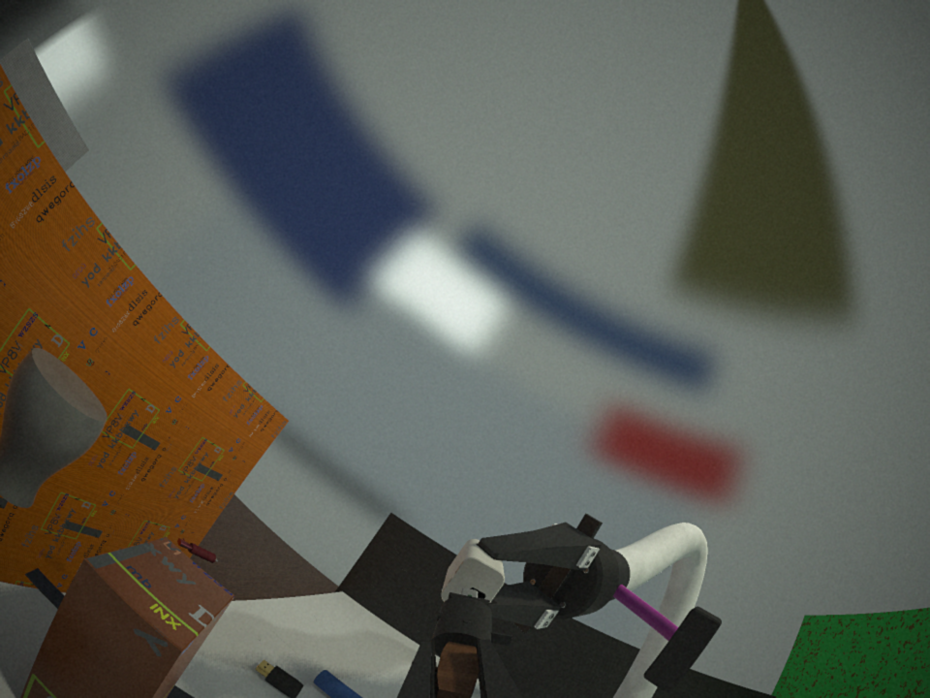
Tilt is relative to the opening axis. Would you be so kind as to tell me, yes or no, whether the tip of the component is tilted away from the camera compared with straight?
No

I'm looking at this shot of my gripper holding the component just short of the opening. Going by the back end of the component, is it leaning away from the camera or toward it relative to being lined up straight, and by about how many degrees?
Away from the camera, 3°

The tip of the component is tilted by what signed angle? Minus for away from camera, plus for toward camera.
+3°

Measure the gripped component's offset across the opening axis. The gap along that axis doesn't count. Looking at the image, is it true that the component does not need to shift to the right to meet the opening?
No

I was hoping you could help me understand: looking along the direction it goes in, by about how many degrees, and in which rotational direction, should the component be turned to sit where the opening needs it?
20° clockwise

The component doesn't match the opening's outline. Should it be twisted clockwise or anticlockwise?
clockwise

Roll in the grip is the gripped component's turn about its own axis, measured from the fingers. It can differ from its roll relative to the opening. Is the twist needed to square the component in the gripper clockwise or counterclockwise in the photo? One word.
counterclockwise

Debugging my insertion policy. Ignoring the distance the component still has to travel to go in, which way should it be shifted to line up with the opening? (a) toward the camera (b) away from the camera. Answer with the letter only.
b

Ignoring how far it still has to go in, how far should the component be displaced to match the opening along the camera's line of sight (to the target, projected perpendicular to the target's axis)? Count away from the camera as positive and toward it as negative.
+3 mm
